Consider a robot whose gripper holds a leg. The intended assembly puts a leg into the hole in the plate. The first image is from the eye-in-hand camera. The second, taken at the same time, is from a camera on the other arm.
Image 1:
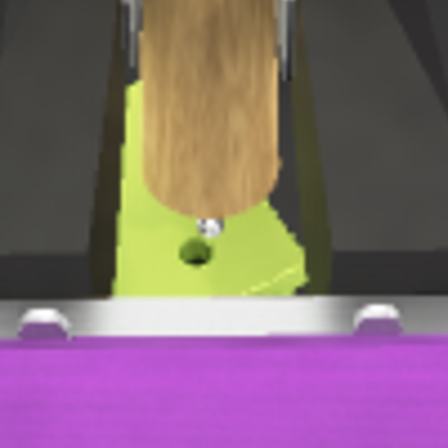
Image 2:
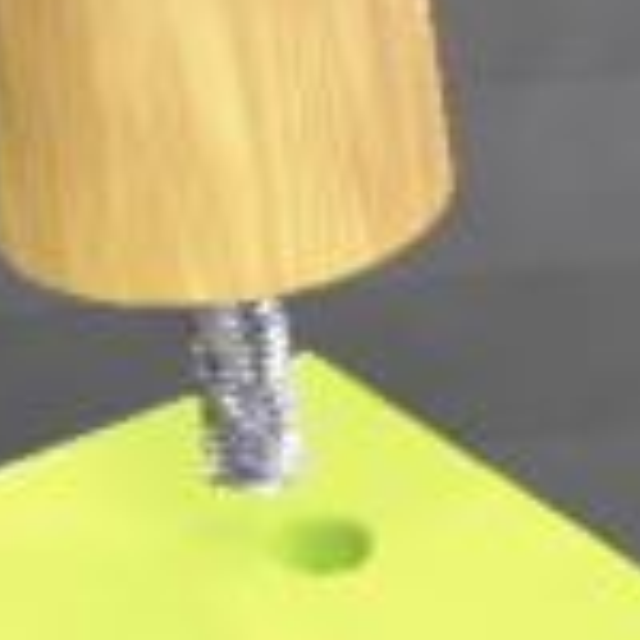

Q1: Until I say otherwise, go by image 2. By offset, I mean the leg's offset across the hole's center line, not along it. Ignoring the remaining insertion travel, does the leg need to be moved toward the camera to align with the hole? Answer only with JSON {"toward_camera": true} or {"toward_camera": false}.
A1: {"toward_camera": true}
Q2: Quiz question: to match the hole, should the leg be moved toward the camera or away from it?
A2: Toward it
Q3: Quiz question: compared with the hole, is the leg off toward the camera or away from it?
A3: Away from it
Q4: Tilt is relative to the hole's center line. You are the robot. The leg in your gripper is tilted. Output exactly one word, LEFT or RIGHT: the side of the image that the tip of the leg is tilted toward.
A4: RIGHT
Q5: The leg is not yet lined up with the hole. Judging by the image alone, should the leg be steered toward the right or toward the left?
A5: Toward the right
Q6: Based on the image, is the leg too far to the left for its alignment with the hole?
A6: Yes
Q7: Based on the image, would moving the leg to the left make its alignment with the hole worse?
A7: Yes
